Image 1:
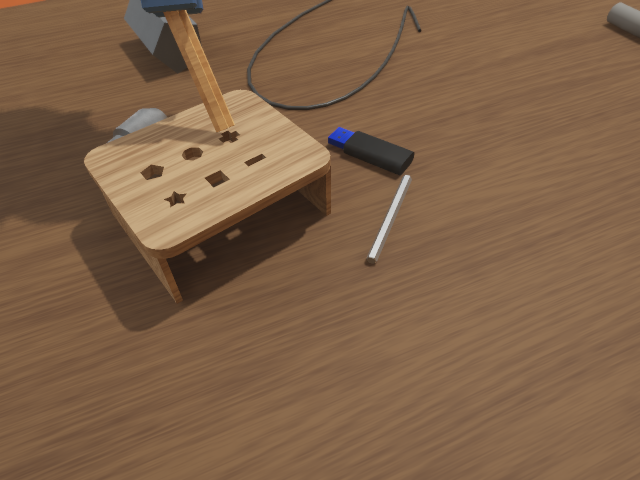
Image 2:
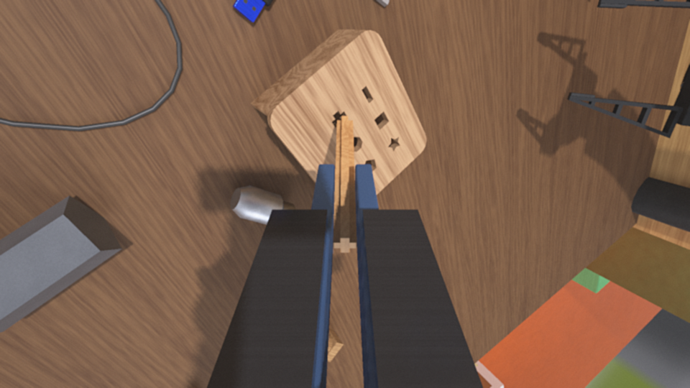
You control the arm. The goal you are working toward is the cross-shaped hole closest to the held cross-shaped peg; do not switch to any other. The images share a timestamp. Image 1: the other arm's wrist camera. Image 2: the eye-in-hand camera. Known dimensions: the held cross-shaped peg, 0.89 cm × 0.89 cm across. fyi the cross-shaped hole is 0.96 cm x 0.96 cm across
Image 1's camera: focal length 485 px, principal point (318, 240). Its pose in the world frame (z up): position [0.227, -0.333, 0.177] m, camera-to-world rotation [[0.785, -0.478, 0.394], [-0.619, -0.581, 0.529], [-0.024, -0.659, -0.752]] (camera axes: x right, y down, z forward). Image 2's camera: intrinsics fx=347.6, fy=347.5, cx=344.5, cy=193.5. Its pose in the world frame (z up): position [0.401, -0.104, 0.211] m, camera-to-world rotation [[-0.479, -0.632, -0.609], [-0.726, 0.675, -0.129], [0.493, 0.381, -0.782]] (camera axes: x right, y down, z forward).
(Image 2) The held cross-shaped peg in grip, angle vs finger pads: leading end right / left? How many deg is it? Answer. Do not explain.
0°

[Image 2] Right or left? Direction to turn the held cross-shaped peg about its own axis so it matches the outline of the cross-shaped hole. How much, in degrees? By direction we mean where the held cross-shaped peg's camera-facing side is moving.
left, 29°

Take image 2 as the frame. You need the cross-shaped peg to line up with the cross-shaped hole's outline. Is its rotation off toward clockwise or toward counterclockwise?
It's off toward clockwise.

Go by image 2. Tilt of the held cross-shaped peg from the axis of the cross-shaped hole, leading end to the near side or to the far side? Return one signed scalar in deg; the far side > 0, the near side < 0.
19

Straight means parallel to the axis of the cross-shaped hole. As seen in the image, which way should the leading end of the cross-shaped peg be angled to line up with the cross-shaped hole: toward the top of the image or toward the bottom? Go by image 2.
bottom

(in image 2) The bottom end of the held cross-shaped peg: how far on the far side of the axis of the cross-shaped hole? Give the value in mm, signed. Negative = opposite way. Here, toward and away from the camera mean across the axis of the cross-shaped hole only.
1

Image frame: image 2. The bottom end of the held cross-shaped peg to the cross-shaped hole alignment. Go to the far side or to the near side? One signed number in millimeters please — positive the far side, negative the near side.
-1
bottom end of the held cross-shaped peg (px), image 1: (225, 128)
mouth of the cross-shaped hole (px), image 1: (229, 136)
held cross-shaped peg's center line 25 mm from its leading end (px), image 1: (202, 75)
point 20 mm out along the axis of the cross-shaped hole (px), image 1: (222, 99)
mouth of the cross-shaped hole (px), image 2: (339, 119)
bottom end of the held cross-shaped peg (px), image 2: (345, 122)
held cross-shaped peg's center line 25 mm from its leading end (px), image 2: (345, 148)
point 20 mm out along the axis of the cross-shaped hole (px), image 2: (357, 127)
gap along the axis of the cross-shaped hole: 5 mm
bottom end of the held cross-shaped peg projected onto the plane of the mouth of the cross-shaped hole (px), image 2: (340, 120)
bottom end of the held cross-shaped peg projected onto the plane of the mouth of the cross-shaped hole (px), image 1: (227, 137)

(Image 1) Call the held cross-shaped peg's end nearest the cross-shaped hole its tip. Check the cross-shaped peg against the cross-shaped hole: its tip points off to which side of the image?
Right
